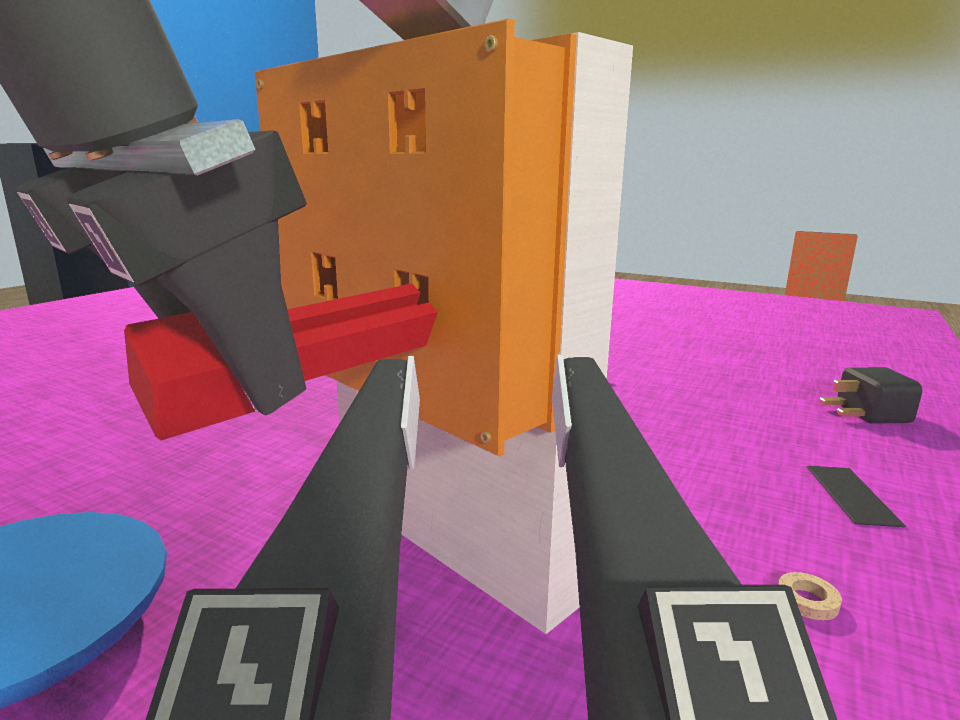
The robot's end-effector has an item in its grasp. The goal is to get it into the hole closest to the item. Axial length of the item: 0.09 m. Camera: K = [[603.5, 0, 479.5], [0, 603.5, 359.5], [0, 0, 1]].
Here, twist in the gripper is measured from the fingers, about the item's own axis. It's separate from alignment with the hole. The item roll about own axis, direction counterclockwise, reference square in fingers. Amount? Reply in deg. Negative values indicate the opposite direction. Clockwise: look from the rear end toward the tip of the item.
-29
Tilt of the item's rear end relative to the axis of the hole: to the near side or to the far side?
Far side
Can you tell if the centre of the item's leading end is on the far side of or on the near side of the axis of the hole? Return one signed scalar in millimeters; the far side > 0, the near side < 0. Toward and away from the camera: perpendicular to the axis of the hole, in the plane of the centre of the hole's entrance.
-4
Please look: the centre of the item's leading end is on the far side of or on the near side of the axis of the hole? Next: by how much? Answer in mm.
Near side, 4 mm
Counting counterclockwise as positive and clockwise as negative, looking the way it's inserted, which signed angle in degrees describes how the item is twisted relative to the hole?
-29°
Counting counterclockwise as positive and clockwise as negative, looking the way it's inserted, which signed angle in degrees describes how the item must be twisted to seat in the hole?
29°
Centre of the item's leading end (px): (419, 314)
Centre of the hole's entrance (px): (411, 299)
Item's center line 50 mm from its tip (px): (284, 348)
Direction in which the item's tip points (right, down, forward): [0.74, -0.25, 0.62]
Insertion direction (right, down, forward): [0.71, -0.21, 0.67]
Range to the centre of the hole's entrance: 21.6 cm
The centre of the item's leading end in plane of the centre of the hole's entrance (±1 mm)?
Yes
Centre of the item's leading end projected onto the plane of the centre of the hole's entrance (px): (420, 314)
